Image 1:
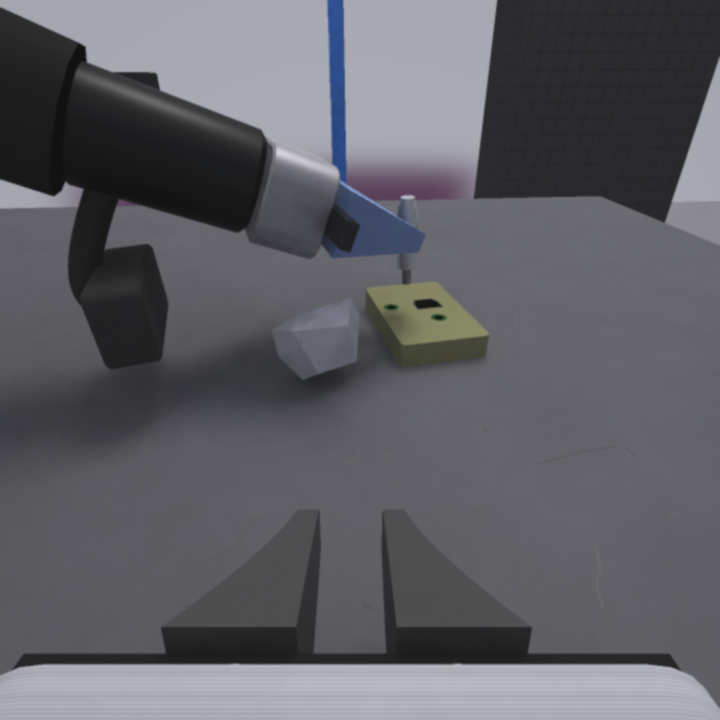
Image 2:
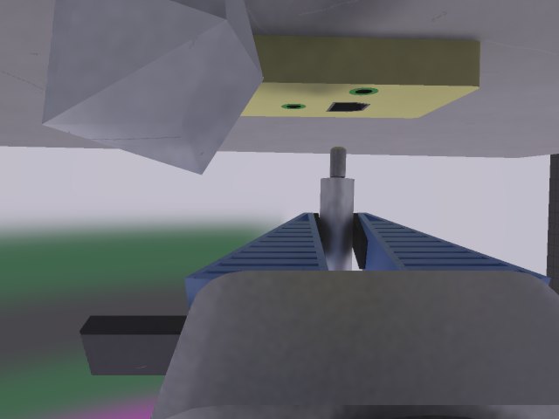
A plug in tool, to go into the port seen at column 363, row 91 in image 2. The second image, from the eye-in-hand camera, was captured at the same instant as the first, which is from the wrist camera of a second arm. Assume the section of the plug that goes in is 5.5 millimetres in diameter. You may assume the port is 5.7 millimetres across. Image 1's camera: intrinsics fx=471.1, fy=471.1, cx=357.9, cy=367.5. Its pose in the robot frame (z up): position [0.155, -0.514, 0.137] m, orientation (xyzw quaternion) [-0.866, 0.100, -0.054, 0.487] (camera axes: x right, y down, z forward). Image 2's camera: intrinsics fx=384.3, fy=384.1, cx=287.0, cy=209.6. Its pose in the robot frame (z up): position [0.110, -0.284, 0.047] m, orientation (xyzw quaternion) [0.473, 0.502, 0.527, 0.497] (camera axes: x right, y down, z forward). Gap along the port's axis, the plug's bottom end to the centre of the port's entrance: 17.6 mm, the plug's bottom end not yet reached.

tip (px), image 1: (406, 283)
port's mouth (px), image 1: (391, 307)
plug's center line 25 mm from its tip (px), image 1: (407, 243)
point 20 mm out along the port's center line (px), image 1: (392, 277)
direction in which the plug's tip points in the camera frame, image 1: [0.04, 0.83, 0.55]
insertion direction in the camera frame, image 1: [0.00, 0.85, 0.52]
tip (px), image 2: (338, 147)
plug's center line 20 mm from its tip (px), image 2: (336, 204)
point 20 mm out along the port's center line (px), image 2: (363, 152)
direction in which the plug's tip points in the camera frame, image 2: [0.03, -1.00, 0.00]
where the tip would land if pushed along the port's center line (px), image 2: (338, 96)
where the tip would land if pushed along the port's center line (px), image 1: (404, 310)
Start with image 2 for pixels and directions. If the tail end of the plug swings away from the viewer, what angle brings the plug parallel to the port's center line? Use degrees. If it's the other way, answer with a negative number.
+3
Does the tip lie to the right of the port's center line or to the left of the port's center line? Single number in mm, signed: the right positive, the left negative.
-8.3
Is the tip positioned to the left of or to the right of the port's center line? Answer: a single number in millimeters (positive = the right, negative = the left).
-8.3
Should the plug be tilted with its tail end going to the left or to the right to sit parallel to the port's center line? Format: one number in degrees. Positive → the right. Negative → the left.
+1
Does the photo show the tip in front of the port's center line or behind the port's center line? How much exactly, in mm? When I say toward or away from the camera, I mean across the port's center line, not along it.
5.1 mm behind
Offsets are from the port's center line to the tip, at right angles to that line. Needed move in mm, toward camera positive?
5.1 mm
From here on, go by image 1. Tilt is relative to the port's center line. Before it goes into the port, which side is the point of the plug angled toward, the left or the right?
It's angled toward the right.
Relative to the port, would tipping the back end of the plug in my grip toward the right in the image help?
Yes
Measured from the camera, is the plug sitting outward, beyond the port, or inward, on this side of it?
Inward
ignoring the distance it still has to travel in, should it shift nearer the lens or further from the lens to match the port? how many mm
further from the lens, 4.5 mm
